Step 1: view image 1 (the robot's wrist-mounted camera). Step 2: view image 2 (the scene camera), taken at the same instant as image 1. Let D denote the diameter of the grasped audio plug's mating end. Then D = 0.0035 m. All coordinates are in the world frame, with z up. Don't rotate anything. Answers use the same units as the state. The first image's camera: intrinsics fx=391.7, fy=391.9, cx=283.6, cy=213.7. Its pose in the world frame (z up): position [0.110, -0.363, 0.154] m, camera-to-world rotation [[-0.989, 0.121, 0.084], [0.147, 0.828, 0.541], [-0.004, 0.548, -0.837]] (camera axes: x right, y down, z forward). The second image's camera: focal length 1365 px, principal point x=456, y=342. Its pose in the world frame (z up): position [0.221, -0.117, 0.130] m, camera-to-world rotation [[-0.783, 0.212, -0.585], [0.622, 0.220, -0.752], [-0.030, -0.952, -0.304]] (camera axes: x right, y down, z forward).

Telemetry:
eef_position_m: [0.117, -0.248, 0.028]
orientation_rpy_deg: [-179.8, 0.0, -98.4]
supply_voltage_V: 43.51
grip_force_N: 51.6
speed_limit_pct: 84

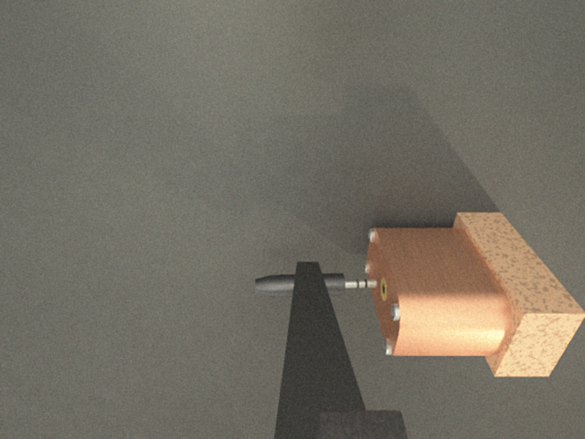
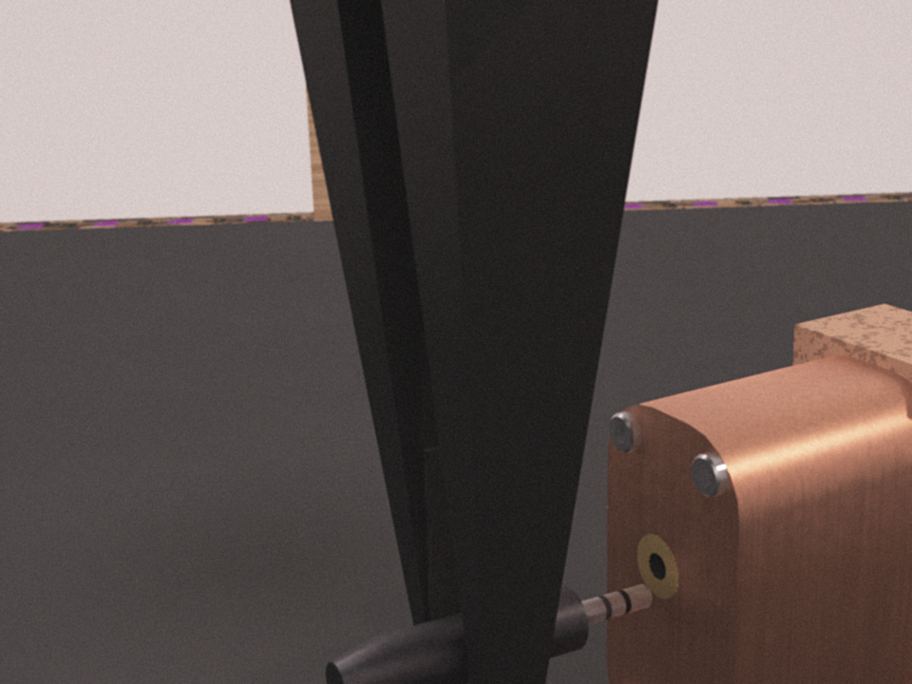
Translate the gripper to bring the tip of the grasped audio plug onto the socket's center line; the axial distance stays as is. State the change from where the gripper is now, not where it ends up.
[0.000, 0.000, 0.004]

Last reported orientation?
[-179.8, 0.0, -98.4]

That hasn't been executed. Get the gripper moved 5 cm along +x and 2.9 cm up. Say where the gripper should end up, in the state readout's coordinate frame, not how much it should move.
[0.167, -0.248, 0.057]
